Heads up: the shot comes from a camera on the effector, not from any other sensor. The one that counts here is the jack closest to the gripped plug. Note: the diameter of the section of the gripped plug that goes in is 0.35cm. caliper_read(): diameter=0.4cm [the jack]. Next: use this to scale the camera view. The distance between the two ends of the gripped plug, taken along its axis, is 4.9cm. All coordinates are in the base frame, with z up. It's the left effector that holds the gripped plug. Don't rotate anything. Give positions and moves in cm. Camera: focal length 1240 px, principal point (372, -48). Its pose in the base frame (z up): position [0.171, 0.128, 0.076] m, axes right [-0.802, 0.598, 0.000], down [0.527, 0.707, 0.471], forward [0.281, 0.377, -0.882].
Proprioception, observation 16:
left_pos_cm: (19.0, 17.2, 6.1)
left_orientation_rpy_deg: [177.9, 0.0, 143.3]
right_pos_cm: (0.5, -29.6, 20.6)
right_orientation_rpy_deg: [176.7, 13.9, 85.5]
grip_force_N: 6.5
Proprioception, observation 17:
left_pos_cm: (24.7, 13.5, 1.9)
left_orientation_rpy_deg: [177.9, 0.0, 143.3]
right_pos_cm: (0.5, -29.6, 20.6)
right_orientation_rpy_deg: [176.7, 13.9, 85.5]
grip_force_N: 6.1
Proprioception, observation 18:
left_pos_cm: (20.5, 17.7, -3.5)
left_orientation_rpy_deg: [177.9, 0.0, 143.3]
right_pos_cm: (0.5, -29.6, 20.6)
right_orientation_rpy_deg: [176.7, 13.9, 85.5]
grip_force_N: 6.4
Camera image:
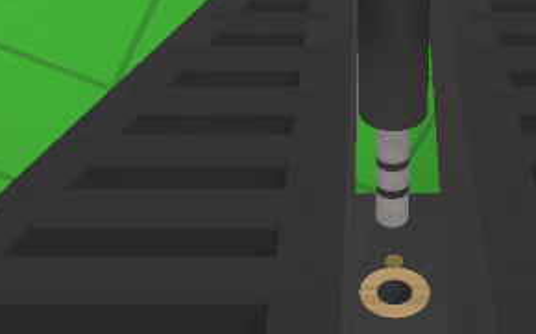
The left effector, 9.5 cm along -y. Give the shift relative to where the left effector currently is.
(0.0, -9.5, 0.0)
